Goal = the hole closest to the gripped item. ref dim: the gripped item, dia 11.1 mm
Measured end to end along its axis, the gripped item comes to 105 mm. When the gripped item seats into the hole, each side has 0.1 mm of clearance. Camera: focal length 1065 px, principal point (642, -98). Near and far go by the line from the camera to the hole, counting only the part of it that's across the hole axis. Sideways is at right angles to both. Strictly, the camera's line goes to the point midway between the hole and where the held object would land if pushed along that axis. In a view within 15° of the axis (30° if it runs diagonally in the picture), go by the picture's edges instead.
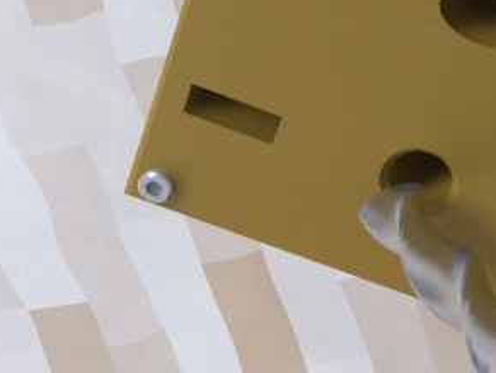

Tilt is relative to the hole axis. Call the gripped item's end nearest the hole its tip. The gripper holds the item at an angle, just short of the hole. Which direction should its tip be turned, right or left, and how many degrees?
Right, 23.8 degrees

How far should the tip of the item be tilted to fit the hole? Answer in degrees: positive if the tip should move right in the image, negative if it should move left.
+23.8°

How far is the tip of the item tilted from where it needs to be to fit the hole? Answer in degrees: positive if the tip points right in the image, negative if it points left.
-23.8°

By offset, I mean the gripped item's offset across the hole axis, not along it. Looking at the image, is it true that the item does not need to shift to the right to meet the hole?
No

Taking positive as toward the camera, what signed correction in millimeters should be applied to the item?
+2.4 mm

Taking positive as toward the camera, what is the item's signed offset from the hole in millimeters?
-2.4 mm

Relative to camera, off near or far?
Far

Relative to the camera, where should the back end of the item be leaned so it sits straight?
Away from the camera

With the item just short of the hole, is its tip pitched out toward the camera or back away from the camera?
Back away from the camera

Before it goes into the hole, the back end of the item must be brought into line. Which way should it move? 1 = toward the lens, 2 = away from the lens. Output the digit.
2
